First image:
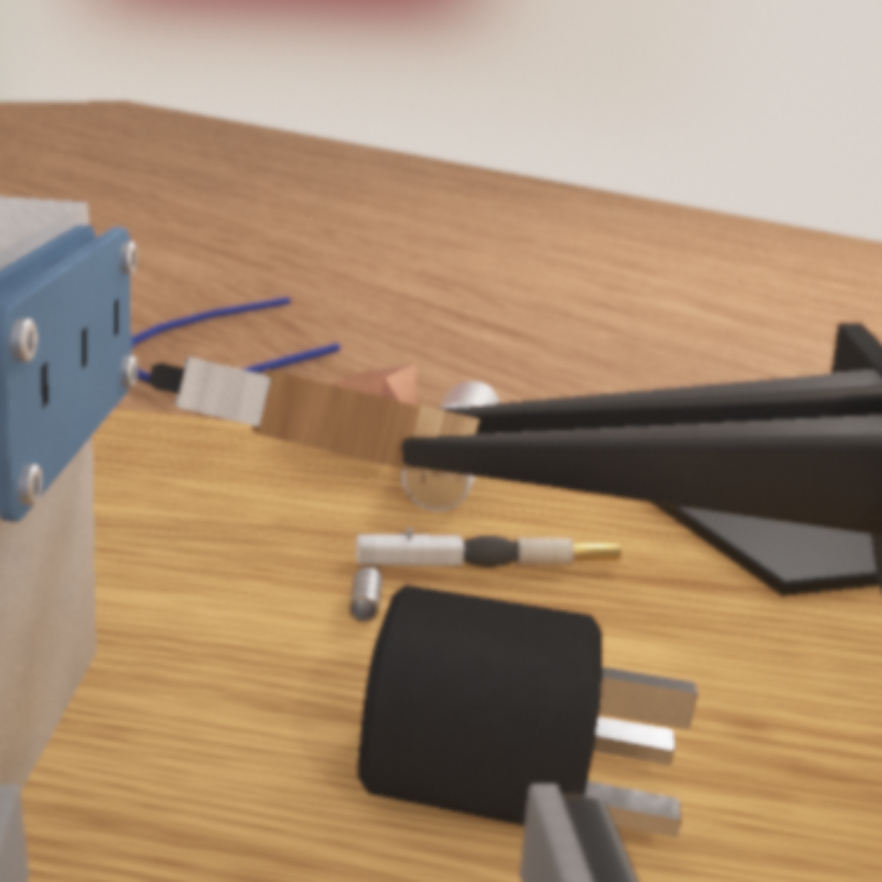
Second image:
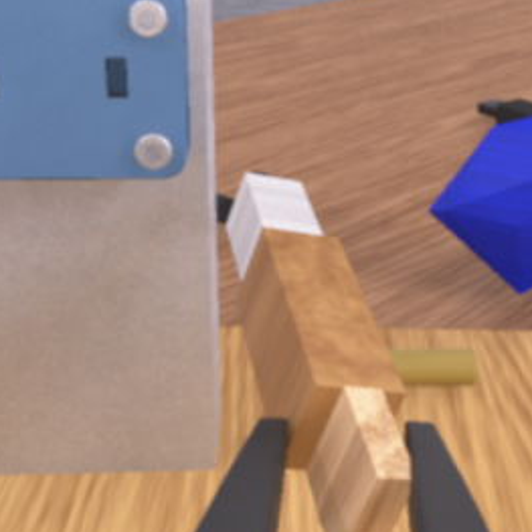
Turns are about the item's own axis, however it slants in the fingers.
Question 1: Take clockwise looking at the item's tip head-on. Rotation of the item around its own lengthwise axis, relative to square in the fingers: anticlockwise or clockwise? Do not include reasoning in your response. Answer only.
Anticlockwise
